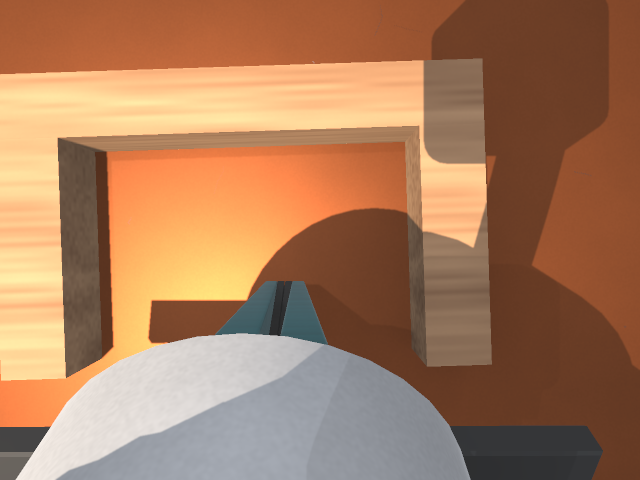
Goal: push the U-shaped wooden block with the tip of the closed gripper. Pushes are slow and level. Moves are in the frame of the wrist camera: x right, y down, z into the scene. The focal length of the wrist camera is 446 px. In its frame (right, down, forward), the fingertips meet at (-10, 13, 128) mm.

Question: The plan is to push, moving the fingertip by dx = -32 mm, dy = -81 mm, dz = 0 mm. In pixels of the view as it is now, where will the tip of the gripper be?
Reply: (171, 4)

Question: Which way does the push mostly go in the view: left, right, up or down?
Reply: up

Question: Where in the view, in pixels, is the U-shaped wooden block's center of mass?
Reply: (245, 179)

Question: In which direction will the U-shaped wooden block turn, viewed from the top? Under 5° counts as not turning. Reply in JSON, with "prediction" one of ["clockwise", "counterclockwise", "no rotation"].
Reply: {"prediction": "no rotation"}

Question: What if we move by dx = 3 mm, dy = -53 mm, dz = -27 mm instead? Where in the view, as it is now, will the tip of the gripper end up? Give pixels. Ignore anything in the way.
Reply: (289, 63)

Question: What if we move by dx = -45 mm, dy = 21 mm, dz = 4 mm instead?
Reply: (135, 356)

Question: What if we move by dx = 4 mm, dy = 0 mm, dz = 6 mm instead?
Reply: (300, 284)

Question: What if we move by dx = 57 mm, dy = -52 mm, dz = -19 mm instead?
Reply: (515, 81)

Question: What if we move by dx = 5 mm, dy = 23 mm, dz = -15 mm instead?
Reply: (300, 384)
